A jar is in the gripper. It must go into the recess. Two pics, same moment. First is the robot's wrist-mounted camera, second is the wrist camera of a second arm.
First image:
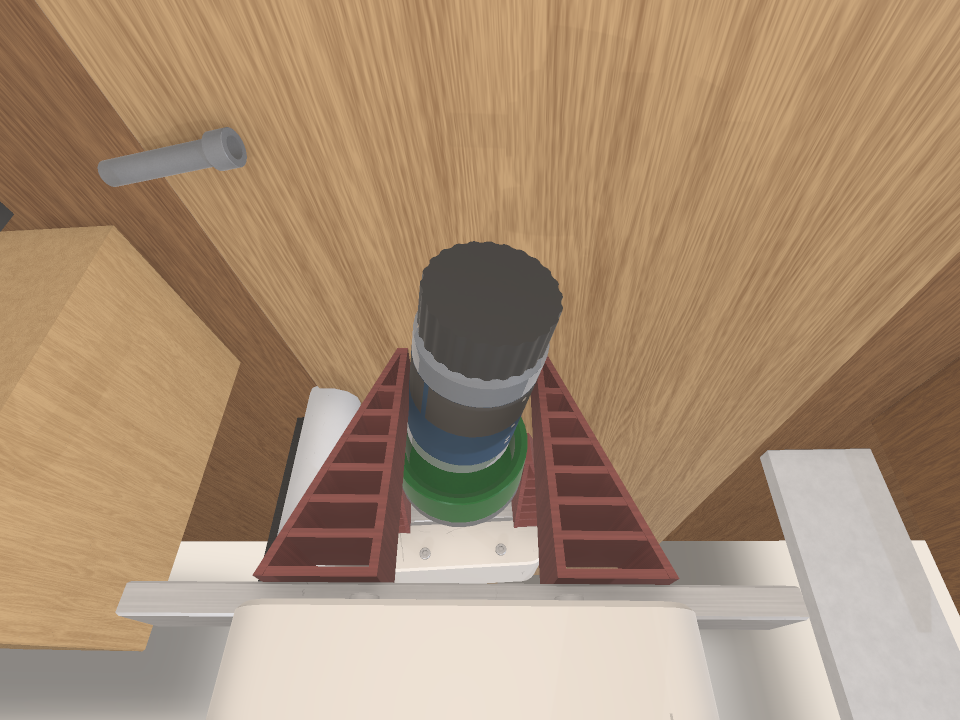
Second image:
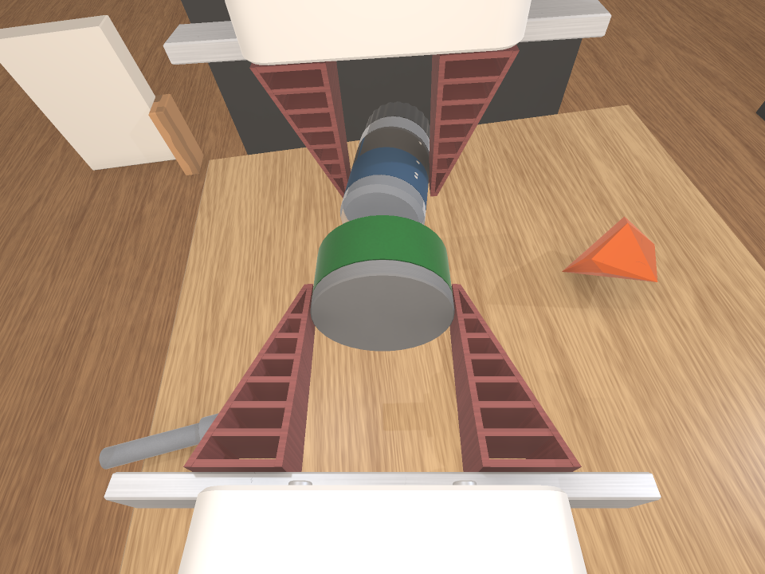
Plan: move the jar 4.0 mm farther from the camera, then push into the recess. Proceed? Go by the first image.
Not yet. Swing the jar's tail end 7.4° left, pivoting on its leading end. Then make that move, and guide it straight in.
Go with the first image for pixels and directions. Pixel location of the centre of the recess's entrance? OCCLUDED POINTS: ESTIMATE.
[460, 438]
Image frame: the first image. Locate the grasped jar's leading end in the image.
[458, 426]
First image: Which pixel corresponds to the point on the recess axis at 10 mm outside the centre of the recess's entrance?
[460, 424]
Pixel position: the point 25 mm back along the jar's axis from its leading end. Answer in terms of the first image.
[469, 382]
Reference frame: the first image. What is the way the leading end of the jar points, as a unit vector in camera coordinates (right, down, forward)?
[-0.15, 0.59, 0.79]
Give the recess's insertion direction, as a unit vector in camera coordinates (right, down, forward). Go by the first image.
[-0.02, 0.58, 0.81]
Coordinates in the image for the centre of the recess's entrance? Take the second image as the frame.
[382, 262]
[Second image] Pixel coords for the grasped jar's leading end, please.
[381, 222]
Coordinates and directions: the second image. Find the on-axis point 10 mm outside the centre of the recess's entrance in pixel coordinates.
[382, 241]
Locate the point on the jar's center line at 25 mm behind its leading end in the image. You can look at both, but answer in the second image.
[389, 181]
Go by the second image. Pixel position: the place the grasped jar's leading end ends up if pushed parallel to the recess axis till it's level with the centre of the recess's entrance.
[381, 254]
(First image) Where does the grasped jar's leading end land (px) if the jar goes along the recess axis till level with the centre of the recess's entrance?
[459, 448]
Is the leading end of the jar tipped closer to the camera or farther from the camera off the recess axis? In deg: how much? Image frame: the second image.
0.7° closer
